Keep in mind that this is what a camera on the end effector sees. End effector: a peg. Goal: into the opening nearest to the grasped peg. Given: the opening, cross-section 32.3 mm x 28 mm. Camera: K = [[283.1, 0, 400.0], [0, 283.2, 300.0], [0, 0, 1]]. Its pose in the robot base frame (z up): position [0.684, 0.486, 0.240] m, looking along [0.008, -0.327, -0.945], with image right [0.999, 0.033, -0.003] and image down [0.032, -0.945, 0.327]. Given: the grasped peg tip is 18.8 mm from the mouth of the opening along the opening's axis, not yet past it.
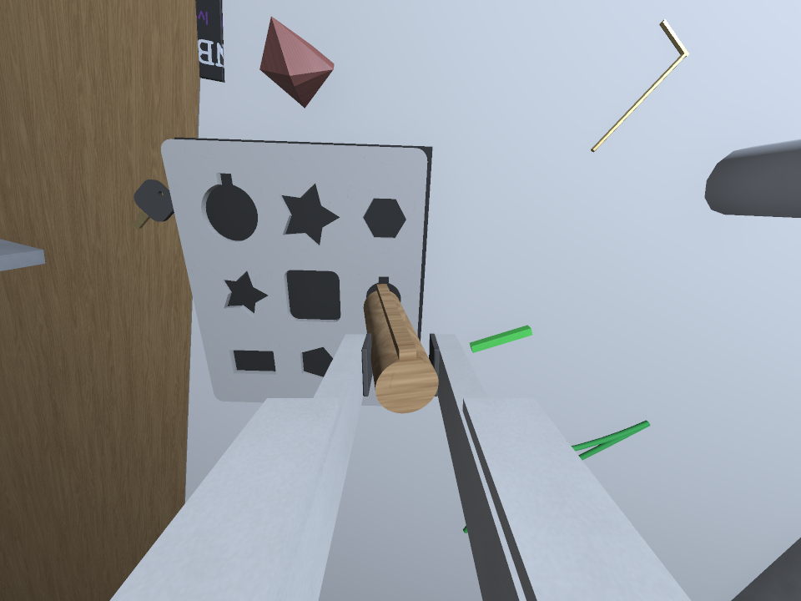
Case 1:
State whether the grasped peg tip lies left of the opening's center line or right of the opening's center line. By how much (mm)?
right, 0.2 mm

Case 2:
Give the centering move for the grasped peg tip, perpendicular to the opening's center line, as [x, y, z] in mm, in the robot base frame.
[-0.2, 0.0, 0.0]

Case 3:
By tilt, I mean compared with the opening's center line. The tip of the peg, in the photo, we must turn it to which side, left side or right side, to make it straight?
right

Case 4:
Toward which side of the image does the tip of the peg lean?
Left

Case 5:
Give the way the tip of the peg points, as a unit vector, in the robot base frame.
[-0.18, 0.00, -0.98]

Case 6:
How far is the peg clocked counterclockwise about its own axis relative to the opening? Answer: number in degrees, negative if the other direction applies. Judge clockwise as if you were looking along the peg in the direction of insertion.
2
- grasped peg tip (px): x=382, y=307
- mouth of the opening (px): x=383, y=299
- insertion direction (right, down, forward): [0.00, -0.33, 0.95]
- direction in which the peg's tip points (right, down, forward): [-0.17, -0.33, 0.93]
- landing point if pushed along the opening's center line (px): x=383, y=299
